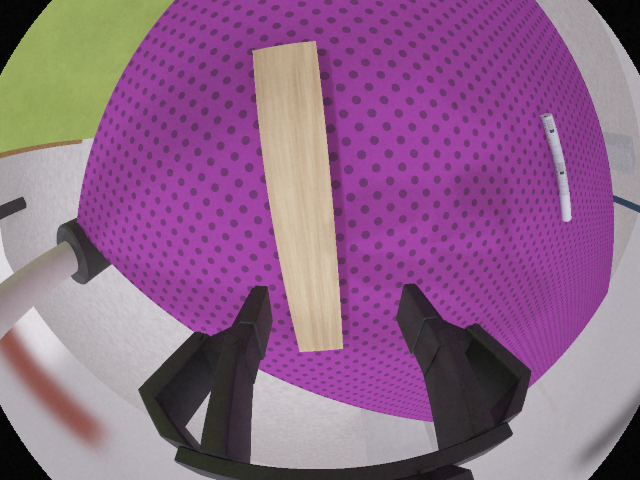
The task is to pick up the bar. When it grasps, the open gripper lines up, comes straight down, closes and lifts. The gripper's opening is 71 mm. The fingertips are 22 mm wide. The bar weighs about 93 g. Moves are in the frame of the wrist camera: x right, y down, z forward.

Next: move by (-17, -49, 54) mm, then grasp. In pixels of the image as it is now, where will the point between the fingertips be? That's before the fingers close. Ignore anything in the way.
(309, 221)

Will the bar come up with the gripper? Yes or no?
Yes
